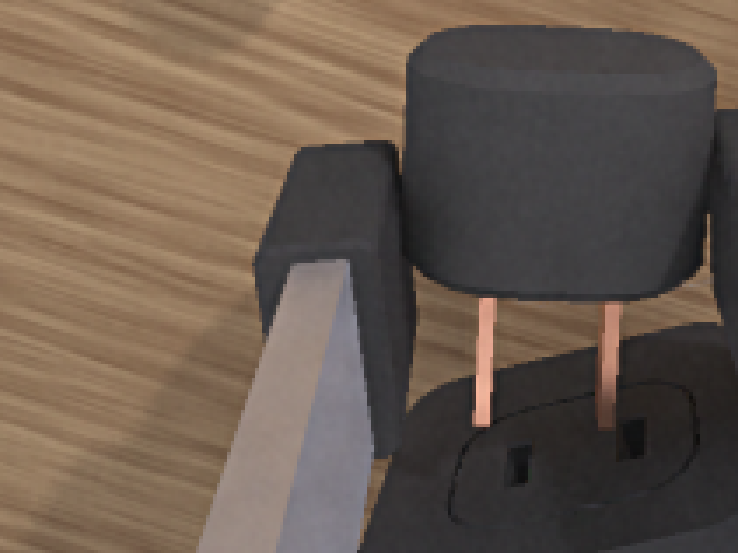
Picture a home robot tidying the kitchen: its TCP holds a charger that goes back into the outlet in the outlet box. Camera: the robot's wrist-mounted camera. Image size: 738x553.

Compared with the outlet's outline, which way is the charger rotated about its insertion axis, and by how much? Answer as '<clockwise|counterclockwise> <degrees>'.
counterclockwise 5

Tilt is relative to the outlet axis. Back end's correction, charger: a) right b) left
b

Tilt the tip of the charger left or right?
Right

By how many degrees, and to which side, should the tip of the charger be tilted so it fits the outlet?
18° to the right

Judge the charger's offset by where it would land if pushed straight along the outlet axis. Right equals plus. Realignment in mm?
2.0 mm

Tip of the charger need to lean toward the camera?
Yes

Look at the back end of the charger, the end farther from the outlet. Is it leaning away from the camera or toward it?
Toward it

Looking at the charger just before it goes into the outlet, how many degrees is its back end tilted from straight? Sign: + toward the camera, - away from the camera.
+4°
